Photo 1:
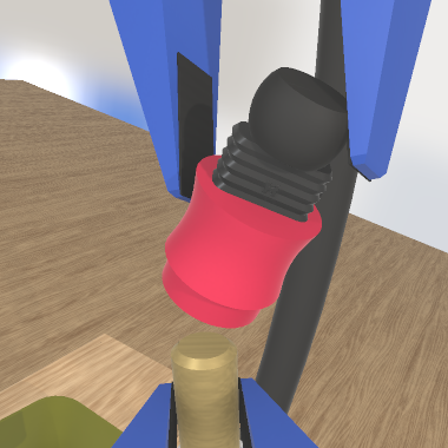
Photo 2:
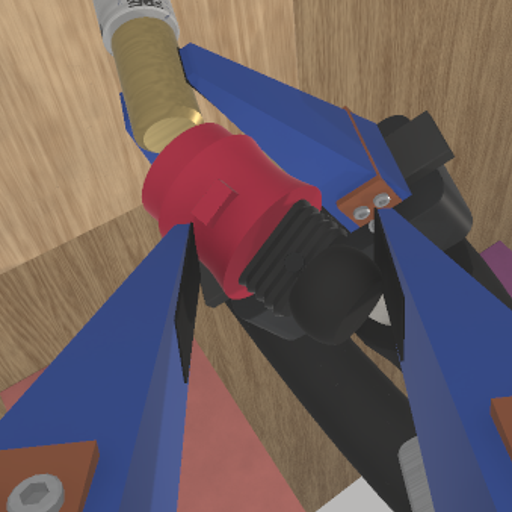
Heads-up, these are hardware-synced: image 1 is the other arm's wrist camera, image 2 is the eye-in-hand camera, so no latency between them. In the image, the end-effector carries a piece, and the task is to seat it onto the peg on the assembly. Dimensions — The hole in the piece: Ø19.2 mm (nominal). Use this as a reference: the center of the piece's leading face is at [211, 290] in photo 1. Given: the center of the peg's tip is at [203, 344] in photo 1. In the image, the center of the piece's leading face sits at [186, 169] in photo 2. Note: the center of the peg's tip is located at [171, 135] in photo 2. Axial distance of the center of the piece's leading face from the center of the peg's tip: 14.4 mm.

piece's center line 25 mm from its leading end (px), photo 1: [252, 211]
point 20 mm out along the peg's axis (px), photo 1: [199, 275]
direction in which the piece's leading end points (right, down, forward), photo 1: [-0.40, 0.68, 0.62]
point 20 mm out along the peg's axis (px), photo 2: [189, 198]
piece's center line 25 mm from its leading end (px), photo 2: [261, 231]
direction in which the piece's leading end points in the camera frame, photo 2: [-0.75, -0.54, 0.37]
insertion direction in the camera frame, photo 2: [-0.36, -0.76, 0.55]
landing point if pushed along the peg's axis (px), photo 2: [173, 125]
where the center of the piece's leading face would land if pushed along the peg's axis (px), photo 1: [214, 339]
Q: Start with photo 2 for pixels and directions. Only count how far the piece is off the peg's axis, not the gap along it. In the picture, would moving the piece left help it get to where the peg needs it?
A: Yes
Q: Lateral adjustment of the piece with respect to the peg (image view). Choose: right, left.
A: Left
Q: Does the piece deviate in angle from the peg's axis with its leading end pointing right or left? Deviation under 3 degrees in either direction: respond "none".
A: left
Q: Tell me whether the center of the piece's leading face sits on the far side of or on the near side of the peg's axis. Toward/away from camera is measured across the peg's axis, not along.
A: near side
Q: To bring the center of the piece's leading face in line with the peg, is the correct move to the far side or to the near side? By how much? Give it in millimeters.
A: far side, 3.7 mm
